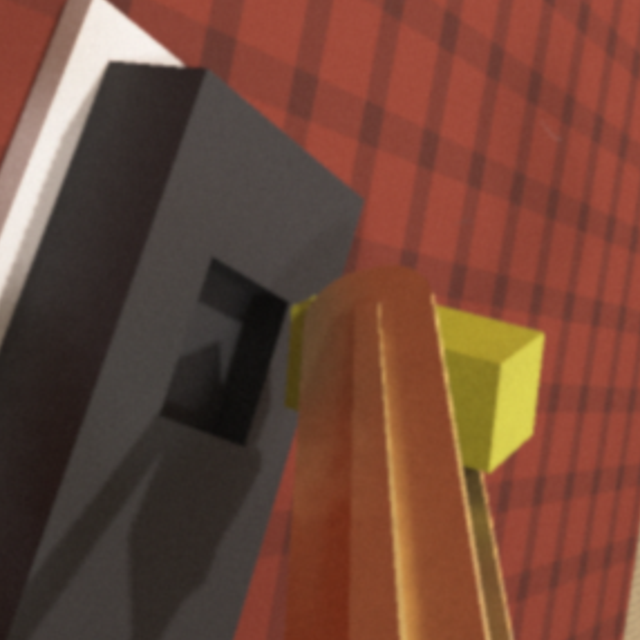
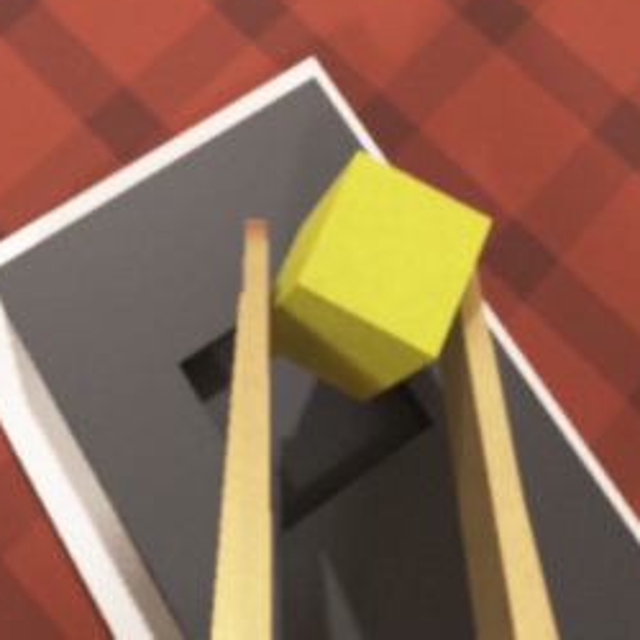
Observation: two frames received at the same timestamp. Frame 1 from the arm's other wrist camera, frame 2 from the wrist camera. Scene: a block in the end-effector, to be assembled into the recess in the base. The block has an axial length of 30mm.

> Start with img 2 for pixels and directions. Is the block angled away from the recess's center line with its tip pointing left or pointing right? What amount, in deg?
left, 4°
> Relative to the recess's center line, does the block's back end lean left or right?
right
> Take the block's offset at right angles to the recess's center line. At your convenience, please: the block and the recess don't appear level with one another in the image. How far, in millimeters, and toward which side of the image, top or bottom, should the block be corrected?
Toward the bottom, 7.4 mm
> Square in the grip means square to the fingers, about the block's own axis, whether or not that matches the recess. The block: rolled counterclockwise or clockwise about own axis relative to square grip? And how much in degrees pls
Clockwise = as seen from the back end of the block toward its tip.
clockwise, 26°
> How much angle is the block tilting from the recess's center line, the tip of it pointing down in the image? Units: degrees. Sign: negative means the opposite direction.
-1
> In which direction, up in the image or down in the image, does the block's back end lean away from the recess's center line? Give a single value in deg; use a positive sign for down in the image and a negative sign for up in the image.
+1
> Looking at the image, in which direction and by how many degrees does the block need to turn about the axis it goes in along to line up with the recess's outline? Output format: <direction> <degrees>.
clockwise 31
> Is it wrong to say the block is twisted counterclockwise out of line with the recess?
No
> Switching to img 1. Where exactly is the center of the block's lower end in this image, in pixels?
x=315, y=342
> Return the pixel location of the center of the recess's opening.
x=229, y=354
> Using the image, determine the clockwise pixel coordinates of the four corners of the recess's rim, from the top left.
x=212, y=255, x=289, y=302, x=244, y=447, x=158, y=415
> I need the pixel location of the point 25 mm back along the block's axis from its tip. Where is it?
x=481, y=390
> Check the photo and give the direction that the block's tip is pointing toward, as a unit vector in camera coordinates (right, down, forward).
[-0.87, -0.17, 0.47]
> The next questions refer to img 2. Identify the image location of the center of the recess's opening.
x=305, y=393
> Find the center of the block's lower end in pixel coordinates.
x=331, y=311
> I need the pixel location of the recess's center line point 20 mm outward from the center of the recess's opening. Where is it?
x=327, y=363
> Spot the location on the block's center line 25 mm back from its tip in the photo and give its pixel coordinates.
x=384, y=262
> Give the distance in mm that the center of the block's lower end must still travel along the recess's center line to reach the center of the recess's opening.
9.2 mm
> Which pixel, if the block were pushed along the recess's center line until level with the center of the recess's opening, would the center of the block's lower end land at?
x=321, y=327
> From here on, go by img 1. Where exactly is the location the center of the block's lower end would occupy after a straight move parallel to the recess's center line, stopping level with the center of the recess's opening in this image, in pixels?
x=261, y=330
